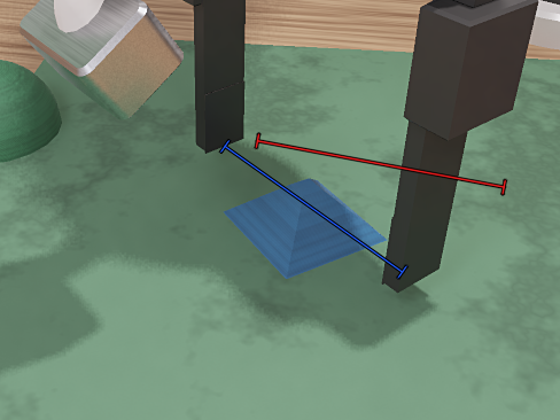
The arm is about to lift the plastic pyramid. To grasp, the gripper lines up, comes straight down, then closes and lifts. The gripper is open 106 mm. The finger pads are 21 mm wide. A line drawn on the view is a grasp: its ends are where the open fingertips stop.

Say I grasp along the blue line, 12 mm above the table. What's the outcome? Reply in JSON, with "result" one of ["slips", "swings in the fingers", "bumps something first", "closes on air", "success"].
{"result": "slips"}
